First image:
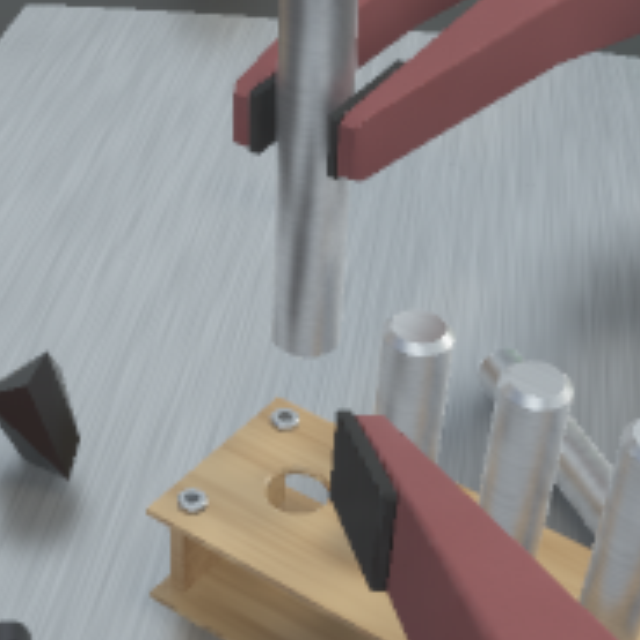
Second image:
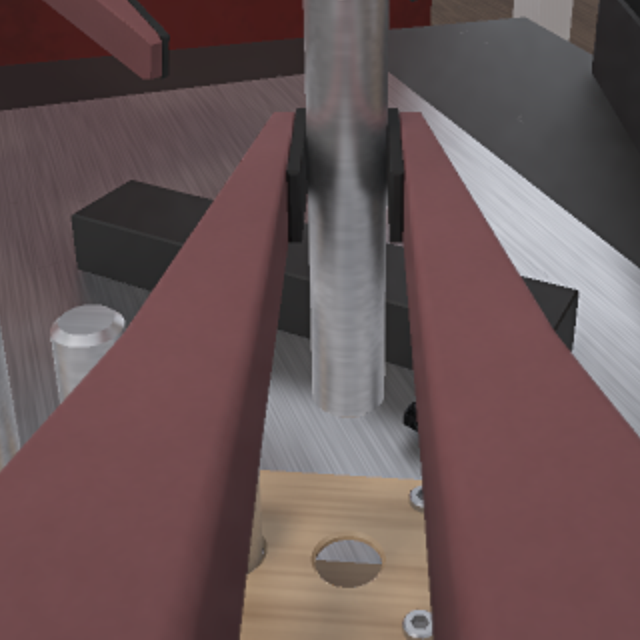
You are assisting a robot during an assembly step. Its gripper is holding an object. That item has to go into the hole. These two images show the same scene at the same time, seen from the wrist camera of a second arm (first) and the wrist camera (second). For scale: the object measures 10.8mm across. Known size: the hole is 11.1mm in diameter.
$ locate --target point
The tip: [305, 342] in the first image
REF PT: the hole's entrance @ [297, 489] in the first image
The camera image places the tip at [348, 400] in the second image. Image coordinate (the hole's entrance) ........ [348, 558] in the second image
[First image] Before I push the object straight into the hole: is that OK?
Yes. It's lined up and straight, so push it straight in.
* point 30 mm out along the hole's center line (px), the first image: [304, 351]
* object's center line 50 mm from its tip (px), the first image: [316, 54]
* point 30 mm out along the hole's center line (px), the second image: [348, 410]
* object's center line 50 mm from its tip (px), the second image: [346, 88]
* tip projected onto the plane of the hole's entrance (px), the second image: [348, 558]
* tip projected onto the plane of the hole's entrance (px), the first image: [298, 489]
